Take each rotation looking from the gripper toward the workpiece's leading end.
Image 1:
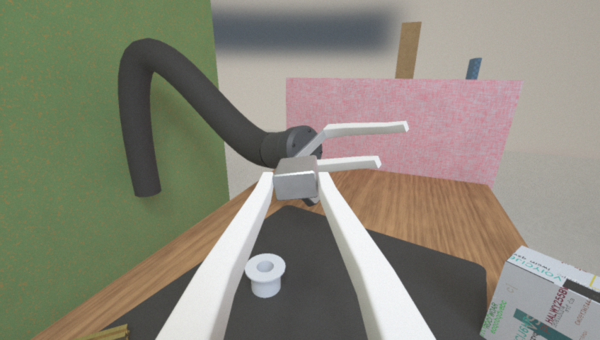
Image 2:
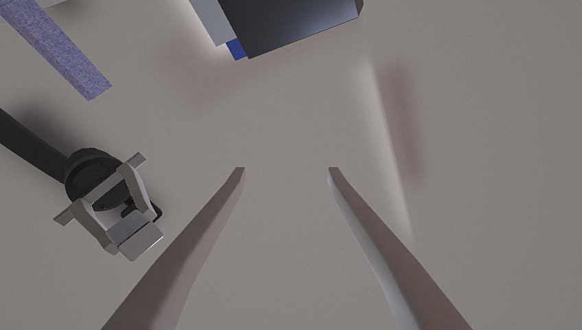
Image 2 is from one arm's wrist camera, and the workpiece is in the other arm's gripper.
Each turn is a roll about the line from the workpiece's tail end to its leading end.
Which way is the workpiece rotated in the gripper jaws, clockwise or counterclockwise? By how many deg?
Counterclockwise, 8 degrees

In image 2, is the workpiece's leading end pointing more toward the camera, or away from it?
Toward

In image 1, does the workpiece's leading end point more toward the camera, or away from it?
Away
